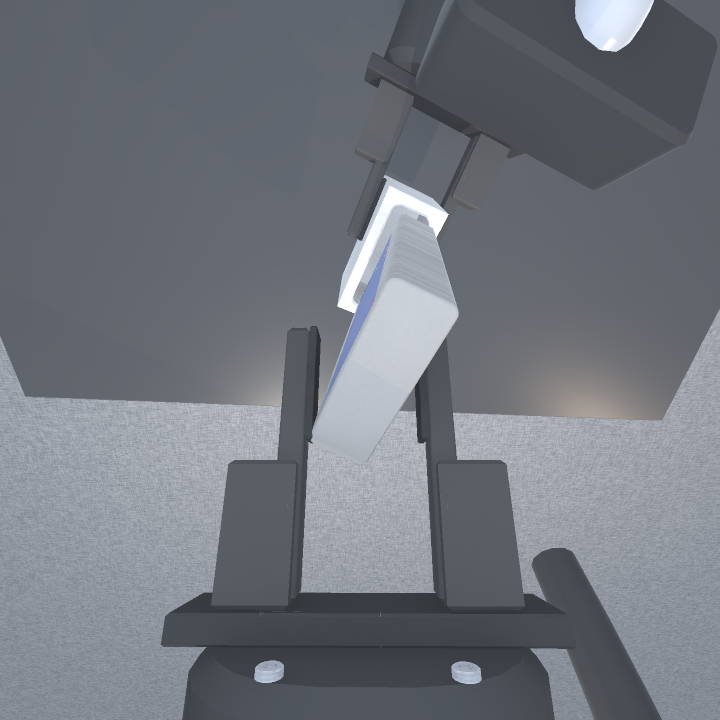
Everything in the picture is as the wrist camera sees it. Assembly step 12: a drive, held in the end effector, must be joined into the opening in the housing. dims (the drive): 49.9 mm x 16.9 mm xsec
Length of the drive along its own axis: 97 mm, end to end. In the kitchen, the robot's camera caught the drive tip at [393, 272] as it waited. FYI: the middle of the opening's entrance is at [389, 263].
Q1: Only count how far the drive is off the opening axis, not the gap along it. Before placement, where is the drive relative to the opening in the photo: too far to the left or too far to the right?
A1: It's too far to the right.
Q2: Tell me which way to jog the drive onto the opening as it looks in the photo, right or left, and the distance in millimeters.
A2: Left, 1.0 millimeters
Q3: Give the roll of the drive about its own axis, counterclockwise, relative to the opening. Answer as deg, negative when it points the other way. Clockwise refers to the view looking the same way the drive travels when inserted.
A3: 0
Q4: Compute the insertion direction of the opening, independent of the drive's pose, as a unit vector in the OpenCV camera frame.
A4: [0.01, -0.51, 0.86]
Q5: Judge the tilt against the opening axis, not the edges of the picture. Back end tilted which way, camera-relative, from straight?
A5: Toward the camera.
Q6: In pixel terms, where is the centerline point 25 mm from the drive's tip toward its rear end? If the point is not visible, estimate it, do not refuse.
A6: [390, 289]
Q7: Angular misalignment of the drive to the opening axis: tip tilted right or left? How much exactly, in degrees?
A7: 5 deg right
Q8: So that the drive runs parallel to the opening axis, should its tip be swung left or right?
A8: Left
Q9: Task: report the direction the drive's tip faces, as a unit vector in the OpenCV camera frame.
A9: [0.11, -0.47, 0.88]
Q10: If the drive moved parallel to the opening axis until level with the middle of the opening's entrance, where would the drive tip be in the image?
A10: [391, 264]
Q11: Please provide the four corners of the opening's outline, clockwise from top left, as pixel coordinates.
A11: [395, 202], [432, 220], [384, 315], [350, 301]
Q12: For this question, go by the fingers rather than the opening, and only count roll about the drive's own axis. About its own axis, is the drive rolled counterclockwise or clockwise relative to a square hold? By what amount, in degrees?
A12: 25 deg clockwise
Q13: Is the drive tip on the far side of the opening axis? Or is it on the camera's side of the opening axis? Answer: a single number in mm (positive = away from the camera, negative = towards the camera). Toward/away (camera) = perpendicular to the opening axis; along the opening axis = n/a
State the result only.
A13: 0.5
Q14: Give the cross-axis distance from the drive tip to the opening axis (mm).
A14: 1.1
